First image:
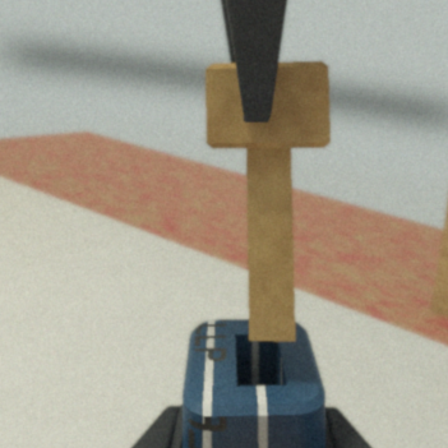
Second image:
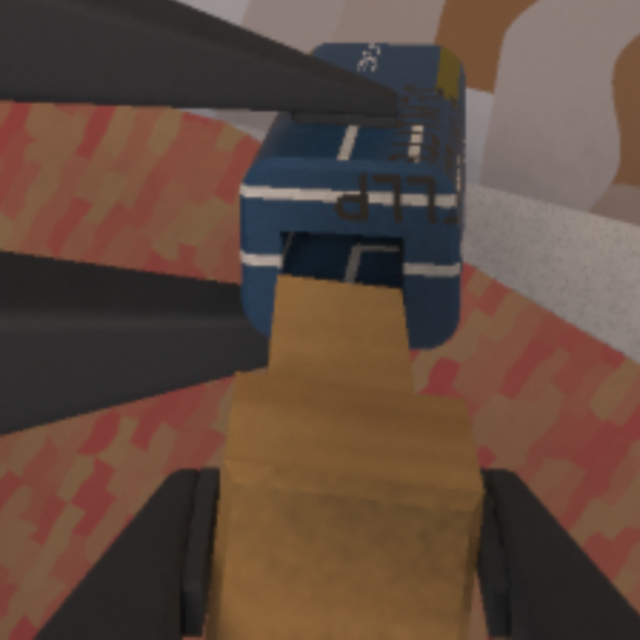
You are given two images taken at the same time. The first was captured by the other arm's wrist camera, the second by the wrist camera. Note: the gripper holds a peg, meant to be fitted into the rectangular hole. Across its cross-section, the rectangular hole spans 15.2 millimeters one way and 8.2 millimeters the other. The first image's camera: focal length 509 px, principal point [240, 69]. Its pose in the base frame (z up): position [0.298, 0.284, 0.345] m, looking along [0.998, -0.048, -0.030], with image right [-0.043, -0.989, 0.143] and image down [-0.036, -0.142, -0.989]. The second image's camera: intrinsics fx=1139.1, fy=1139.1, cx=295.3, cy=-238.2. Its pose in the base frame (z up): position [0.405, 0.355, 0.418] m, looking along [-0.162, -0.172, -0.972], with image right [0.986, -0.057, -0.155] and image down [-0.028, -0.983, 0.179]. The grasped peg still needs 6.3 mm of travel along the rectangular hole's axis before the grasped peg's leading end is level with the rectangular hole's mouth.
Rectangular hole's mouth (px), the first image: [258, 357]
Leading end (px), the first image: [273, 323]
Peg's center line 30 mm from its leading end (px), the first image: [270, 152]
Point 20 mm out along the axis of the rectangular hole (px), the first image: [258, 247]
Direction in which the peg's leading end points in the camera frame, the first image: [0.01, 1.00, -0.10]
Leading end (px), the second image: [335, 314]
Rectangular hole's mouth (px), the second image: [342, 266]
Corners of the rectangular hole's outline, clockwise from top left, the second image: [280, 230], [403, 237], [404, 303], [281, 295]
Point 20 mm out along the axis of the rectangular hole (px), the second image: [319, 355]
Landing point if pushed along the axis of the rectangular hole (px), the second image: [342, 288]
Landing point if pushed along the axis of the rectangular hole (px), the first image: [273, 357]
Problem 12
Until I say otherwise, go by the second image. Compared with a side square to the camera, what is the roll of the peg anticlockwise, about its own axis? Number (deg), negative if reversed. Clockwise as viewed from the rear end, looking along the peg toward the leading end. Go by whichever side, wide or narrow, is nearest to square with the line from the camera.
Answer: -7
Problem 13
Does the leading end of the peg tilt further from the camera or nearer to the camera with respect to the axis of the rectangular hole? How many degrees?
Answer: Further, 2°
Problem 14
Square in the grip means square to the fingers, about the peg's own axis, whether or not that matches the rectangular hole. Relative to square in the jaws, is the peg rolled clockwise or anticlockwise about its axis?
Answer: Clockwise
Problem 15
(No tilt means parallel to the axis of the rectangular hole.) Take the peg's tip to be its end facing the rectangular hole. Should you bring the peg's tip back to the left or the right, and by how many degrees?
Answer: The right, 7°
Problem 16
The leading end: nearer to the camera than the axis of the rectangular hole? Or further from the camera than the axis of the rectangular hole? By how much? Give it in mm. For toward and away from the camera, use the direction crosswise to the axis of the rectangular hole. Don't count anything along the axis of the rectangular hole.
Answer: Further, 3 mm
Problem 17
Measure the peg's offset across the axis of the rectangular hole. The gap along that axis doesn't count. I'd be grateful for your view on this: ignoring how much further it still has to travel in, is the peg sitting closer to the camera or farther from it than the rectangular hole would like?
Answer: farther
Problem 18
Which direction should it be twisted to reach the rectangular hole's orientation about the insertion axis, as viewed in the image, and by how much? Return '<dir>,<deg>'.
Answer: counterclockwise,7
